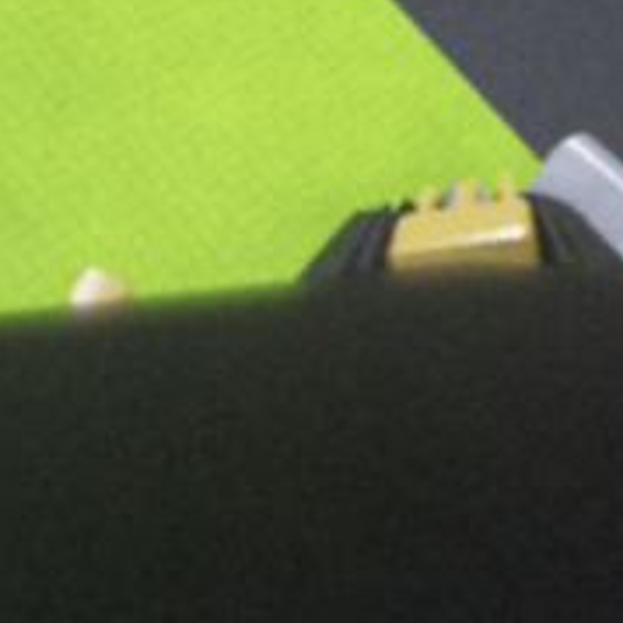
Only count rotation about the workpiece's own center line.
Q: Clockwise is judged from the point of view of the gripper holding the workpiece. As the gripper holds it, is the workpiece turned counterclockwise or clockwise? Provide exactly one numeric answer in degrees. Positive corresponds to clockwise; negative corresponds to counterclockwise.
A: -8.4
